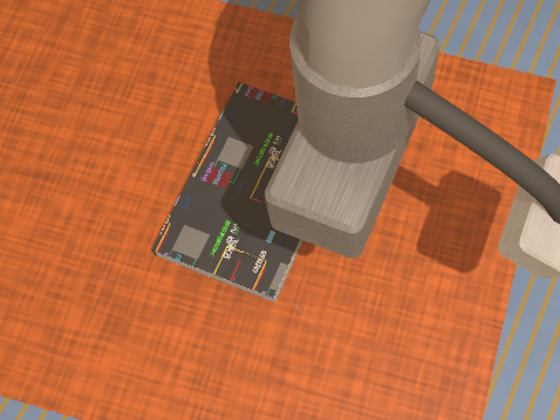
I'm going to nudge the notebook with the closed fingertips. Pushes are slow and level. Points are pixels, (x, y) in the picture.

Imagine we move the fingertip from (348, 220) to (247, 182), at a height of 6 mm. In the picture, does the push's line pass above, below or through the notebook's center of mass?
Through it

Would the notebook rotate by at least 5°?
No.
